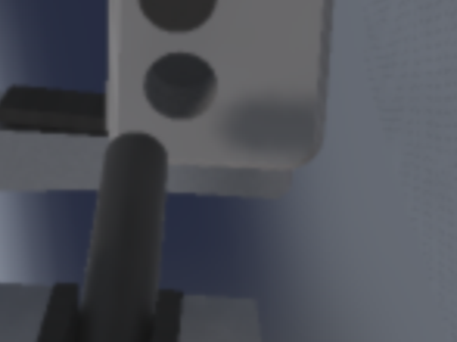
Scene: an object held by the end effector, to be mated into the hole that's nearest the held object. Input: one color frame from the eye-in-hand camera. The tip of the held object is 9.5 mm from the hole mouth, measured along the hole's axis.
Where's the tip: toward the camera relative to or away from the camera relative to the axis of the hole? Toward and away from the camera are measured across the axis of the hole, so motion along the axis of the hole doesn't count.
Away
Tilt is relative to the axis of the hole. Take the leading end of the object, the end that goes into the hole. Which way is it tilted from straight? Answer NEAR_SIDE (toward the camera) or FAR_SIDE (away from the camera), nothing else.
NEAR_SIDE
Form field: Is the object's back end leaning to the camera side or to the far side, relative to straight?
The back end leans 3° to the far side.
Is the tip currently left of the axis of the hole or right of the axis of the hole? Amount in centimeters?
Left, 0.38 cm
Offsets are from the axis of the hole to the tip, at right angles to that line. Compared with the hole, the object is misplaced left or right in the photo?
Left
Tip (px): (136, 160)
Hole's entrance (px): (180, 86)
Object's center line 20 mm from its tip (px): (123, 263)
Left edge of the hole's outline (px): (143, 82)
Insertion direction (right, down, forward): [0.15, -0.34, 0.93]
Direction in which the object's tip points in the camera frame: [0.15, -0.38, 0.91]
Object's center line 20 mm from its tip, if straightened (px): (123, 255)
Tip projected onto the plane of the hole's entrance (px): (141, 122)
